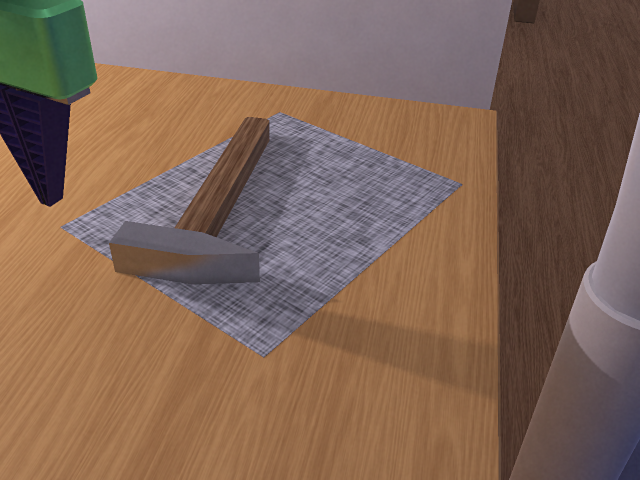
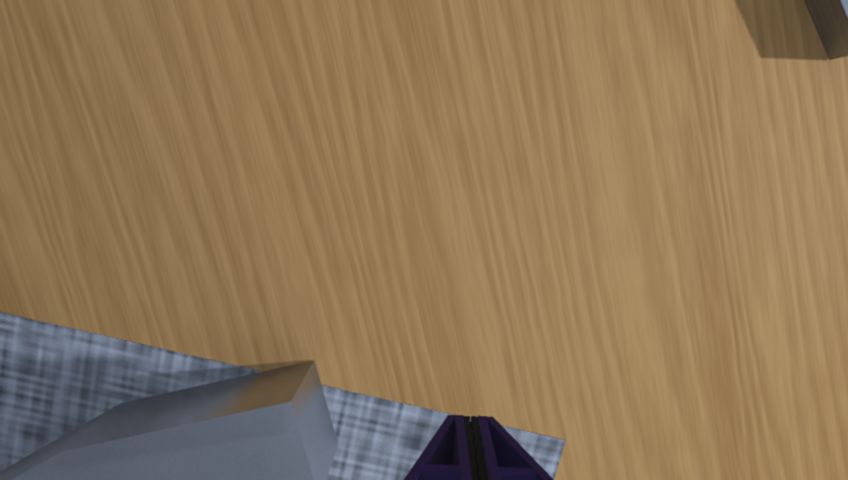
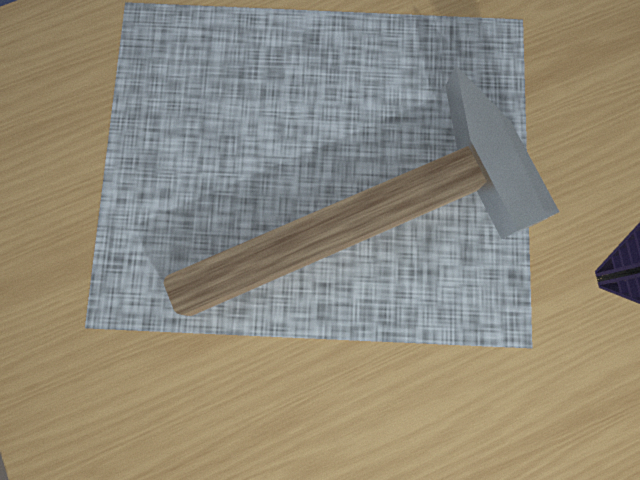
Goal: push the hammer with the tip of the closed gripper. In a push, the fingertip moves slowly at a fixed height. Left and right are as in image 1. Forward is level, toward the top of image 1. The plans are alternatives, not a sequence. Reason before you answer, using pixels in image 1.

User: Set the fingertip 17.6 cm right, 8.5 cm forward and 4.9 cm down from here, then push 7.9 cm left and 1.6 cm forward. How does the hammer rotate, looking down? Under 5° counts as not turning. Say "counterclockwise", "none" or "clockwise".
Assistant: Center of mass: (181, 245)
Path: (280, 198) to (199, 187)
Looking along the push, its line passes 9.7 cm right of the center of mass.
Pushing on the right turns it counterclockwise.
Answer: counterclockwise

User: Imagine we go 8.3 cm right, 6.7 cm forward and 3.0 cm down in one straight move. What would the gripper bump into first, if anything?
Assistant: Path of the gripper's tip: (51, 200) to (176, 189)
Height above the table: 5.8 cm to 2.7 cm
Nothing is in the way.
Answer: Nothing

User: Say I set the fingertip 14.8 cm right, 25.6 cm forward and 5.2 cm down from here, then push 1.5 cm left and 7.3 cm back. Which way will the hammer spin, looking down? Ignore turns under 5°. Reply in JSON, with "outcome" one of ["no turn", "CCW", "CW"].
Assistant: Center of mass: (181, 245)
Path: (263, 116) to (245, 148)
Looking along the push, its line passes 0.1 cm right of the center of mass.
That leaves almost no lever to turn it.
Answer: {"outcome": "no turn"}

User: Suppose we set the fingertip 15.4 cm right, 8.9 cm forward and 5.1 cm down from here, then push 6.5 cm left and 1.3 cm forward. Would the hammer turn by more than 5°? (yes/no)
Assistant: Center of mass: (181, 245)
Path: (258, 196) to (191, 187)
Looking along the push, its line passes 9.7 cm right of the center of mass.
Pushing on the right turns it counterclockwise.
Answer: yes

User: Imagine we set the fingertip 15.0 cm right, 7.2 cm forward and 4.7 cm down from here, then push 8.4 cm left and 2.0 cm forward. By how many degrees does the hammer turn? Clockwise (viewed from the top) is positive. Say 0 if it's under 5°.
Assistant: Center of mass: (181, 245)
Path: (252, 203) to (165, 189)
Looking along the push, its line passes 8.0 cm right of the center of mass.
Pushing on the right turns it counterclockwise.
Answer: -40

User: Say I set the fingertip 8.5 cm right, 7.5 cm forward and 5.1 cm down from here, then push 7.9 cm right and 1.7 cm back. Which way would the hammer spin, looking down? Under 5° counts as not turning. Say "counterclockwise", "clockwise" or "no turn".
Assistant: Center of mass: (181, 245)
Path: (182, 203) to (267, 215)
Looking along the push, its line passes 6.9 cm left of the center of mass.
Pushing on the left turns it clockwise.
Answer: clockwise

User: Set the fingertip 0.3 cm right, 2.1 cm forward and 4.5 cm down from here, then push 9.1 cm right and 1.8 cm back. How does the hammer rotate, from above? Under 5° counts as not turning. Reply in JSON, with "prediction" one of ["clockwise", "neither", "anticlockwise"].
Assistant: Center of mass: (181, 245)
Path: (75, 231) to (178, 247)
Looking along the push, its line passes 0.1 cm right of the center of mass.
That leaves almost no lever to turn it.
Answer: {"prediction": "neither"}
